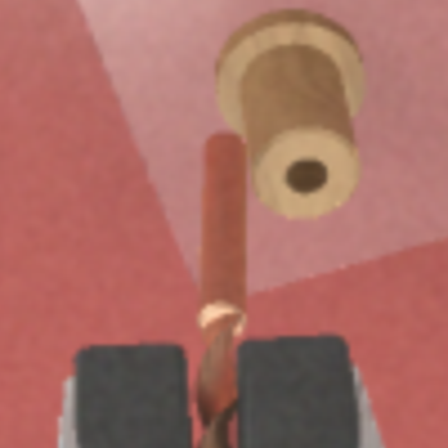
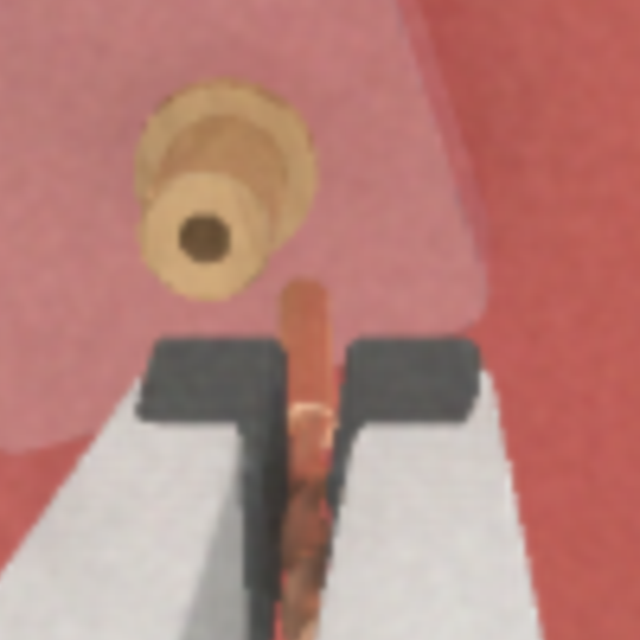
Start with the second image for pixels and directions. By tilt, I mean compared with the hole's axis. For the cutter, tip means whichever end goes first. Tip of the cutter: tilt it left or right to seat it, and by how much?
Right by 4°

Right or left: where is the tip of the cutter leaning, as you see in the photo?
left

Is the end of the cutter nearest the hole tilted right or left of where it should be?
left

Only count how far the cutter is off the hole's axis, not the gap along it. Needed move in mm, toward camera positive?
2.1 mm

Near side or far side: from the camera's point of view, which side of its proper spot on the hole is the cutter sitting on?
Far side

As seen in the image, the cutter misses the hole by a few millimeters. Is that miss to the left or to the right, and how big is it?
To the right, 7.4 mm

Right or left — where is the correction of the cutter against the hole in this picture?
Left
